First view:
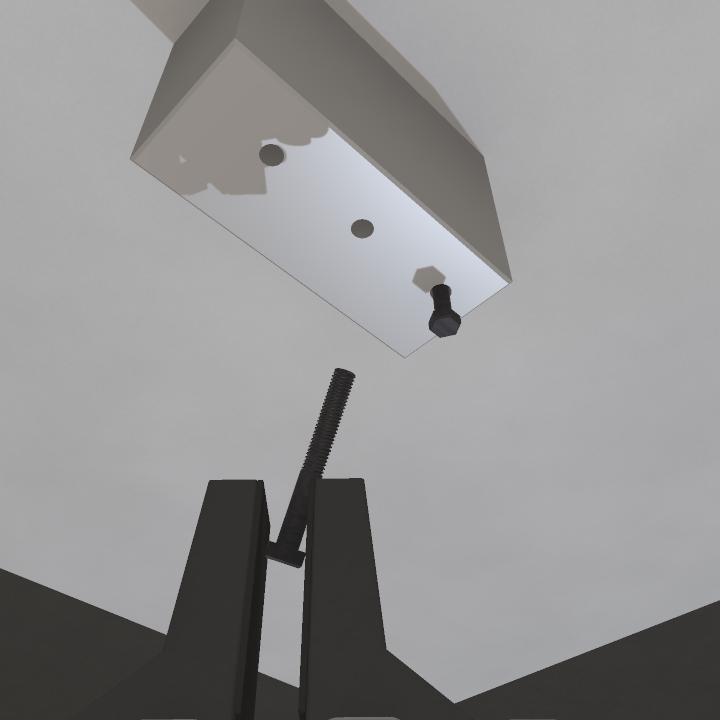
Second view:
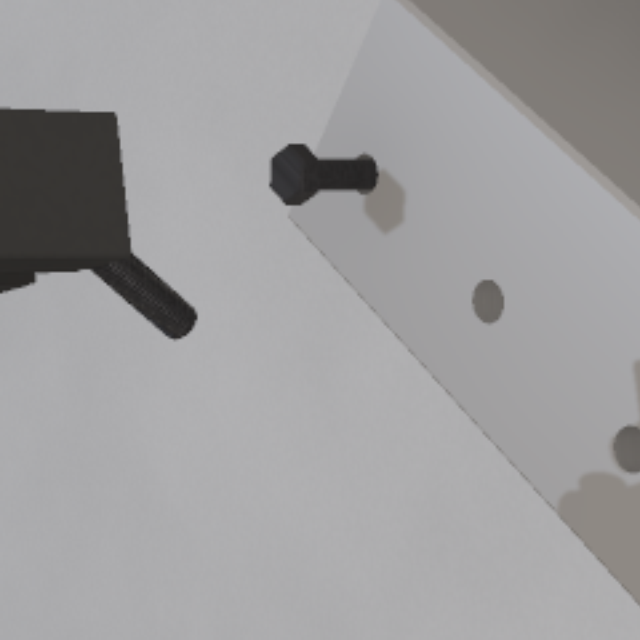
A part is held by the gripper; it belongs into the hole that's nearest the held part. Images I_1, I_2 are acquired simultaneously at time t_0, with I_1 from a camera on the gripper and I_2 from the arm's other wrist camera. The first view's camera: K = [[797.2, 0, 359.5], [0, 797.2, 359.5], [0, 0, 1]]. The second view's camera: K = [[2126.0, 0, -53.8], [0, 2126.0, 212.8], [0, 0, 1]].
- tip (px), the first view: (345, 372)
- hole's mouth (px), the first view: (362, 228)
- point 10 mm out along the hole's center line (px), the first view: (363, 267)
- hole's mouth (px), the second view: (488, 301)
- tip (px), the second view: (181, 323)
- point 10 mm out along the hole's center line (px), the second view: (396, 305)
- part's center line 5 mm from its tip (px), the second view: (144, 290)
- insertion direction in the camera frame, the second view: [0.87, -0.01, 0.49]
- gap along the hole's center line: 33.3 mm
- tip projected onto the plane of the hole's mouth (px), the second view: (511, 308)
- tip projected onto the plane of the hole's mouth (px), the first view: (346, 224)

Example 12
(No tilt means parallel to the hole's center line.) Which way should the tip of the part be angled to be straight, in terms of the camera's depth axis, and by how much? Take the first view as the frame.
Away from the camera, 30°

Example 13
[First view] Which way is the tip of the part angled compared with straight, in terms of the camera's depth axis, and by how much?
Toward the camera, 30°

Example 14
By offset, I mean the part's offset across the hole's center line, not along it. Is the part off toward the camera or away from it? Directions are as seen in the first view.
toward

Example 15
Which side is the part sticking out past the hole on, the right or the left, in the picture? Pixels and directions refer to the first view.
left

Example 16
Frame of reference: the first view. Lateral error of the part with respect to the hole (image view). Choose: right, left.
Left

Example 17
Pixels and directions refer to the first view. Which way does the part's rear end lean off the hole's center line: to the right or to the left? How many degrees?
18° left

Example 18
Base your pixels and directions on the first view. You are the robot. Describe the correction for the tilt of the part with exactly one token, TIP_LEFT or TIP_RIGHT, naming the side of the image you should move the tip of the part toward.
TIP_LEFT

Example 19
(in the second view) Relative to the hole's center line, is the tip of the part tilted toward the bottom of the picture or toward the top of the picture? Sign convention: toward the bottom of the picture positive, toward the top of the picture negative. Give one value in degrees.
30

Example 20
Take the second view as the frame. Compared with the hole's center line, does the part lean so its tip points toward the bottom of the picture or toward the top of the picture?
down

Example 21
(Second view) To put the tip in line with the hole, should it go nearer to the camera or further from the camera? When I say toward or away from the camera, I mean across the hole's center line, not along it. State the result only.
further

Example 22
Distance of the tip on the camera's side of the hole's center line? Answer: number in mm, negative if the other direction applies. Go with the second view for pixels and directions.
2.6
